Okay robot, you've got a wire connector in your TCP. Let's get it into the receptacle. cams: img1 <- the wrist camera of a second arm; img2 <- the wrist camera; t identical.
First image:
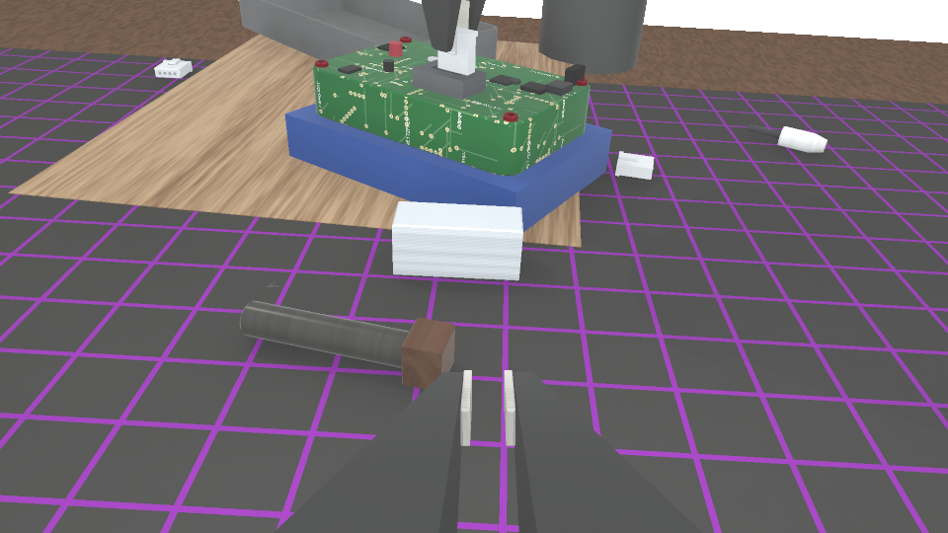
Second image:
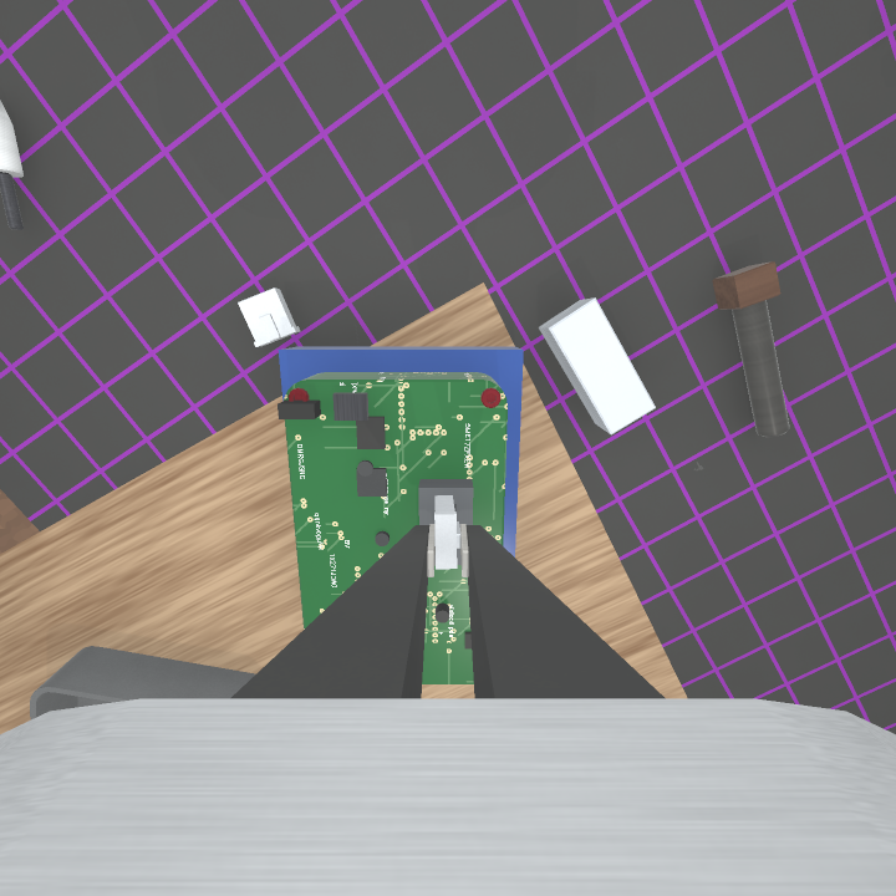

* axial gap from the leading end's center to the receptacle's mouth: 0.3 mm
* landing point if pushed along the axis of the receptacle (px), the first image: [456, 71]
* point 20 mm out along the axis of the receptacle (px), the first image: [450, 20]
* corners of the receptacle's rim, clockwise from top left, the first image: [430, 67], [438, 64], [468, 72], [460, 75]
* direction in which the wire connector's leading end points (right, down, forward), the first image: [-0.03, 0.83, 0.56]

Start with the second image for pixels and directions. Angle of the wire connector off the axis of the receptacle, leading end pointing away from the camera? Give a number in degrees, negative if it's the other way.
0
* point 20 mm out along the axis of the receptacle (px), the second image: [445, 558]

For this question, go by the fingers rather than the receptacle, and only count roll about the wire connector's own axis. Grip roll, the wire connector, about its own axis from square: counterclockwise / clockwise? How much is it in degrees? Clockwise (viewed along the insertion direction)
counterclockwise, 1°

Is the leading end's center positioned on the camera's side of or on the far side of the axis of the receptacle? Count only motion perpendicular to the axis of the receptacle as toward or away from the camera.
camera's side

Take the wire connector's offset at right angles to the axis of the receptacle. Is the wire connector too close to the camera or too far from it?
Too close
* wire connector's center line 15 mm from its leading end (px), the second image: [445, 539]
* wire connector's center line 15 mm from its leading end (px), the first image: [456, 34]
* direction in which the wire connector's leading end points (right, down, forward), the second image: [-0.04, -0.26, 0.97]
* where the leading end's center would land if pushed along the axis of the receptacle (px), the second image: [444, 517]
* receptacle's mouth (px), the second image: [446, 527]
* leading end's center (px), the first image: [456, 70]
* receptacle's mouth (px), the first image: [449, 69]
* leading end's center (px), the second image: [444, 517]
